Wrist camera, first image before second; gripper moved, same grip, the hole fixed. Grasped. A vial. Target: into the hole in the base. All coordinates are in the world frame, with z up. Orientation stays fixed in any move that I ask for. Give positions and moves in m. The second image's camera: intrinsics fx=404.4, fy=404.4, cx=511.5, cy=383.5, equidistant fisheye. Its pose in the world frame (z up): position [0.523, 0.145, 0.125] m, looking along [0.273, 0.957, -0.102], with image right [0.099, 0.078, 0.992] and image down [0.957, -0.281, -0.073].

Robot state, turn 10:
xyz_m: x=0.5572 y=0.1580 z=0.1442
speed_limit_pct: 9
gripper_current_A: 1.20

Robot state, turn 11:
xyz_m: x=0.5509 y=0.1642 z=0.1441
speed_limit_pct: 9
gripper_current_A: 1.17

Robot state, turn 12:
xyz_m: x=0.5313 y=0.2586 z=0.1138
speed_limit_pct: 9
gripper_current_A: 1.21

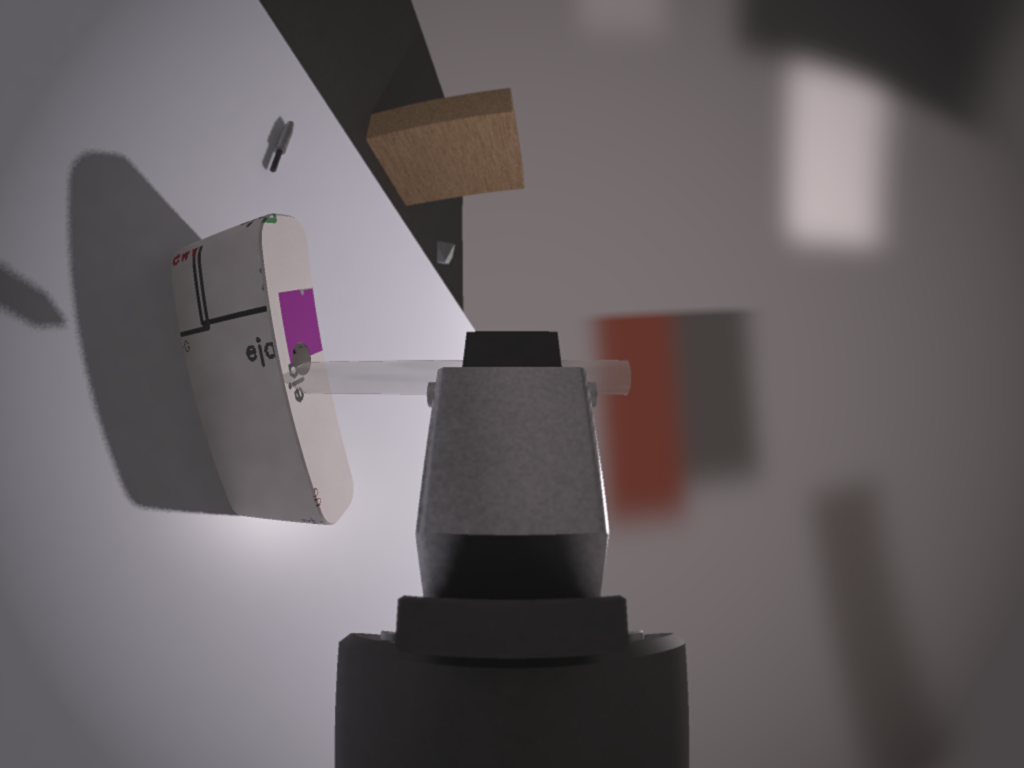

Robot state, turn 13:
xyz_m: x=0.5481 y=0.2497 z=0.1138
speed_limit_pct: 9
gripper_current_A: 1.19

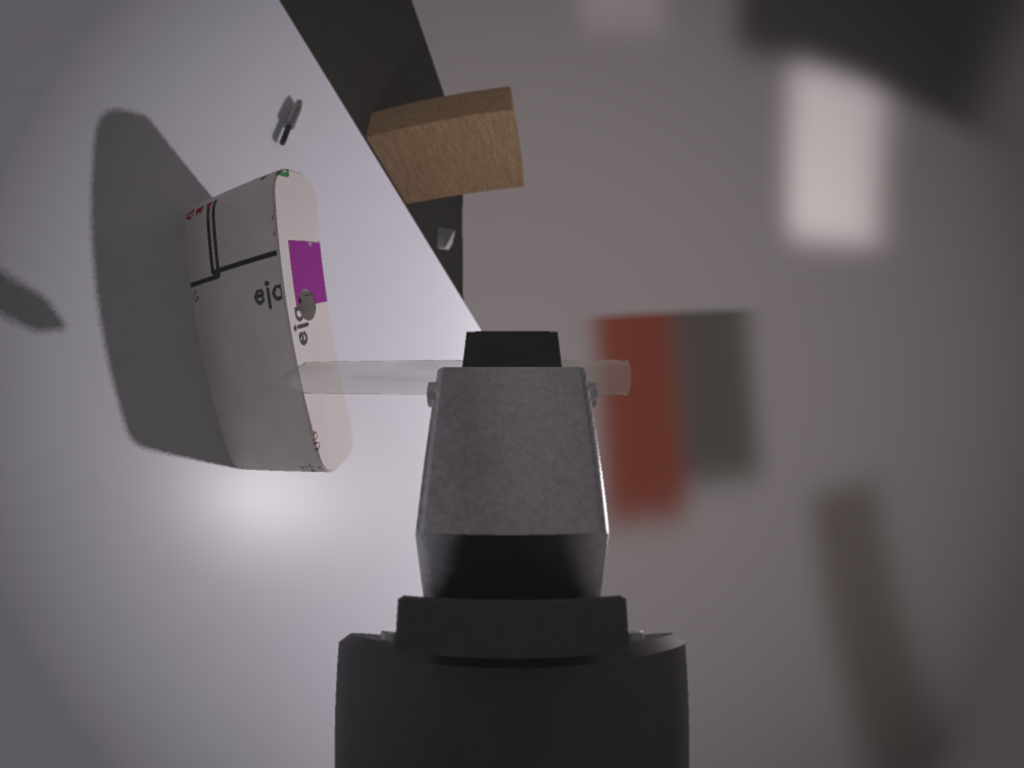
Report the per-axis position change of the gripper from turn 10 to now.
x=-0.0091 y=0.0917 z=-0.0304
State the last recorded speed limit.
9%
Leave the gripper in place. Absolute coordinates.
x=0.5481 y=0.2497 z=0.1138
